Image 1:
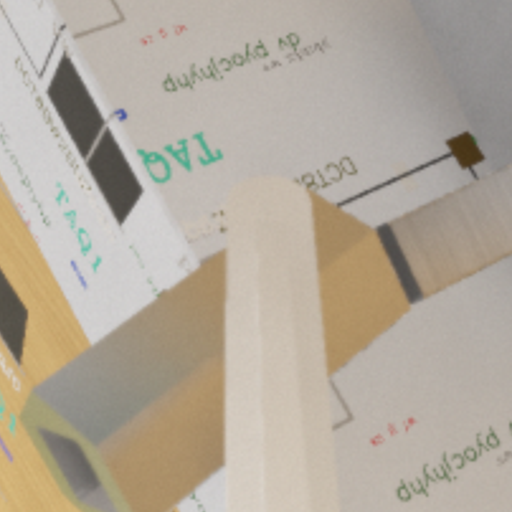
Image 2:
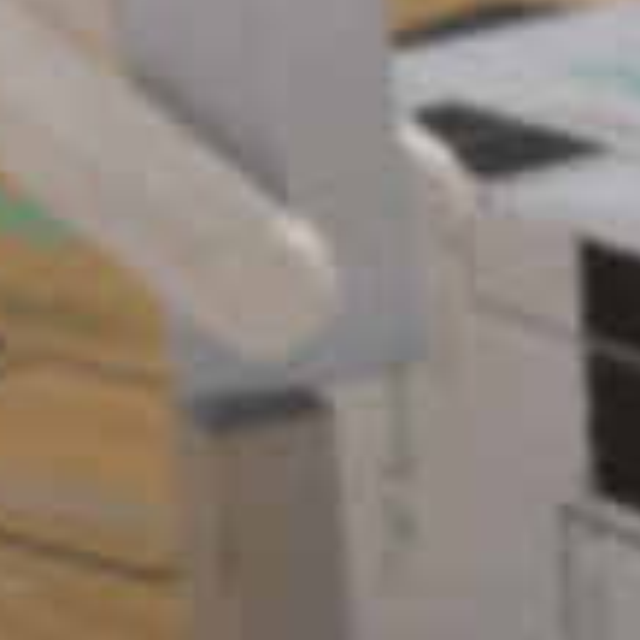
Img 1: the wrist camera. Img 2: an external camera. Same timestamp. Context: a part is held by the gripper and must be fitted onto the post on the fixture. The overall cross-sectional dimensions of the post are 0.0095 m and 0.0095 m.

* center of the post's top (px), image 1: [385, 269]
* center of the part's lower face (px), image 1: [345, 263]
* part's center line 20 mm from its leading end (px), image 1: [217, 362]
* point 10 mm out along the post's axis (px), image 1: [316, 303]
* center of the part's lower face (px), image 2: [299, 368]
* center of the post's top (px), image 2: [249, 403]
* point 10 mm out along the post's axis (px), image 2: [237, 267]
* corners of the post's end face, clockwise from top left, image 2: [161, 399], [284, 372], [338, 408], [212, 436]
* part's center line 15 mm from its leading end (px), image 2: [269, 155]
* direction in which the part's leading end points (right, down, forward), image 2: [0.13, 0.98, 0.12]
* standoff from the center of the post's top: 3 mm
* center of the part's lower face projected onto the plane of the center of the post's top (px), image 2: [302, 404]
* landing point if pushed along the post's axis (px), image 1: [363, 254]

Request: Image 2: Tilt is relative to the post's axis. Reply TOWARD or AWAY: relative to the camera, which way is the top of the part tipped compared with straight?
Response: AWAY

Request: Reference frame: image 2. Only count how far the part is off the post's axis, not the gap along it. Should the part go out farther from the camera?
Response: Yes

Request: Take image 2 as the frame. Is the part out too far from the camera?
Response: No

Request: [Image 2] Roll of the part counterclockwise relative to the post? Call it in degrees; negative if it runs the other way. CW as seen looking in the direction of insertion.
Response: -18

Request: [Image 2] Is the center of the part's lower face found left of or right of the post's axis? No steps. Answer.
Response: right

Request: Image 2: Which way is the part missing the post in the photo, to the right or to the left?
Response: It's missing it to the right.
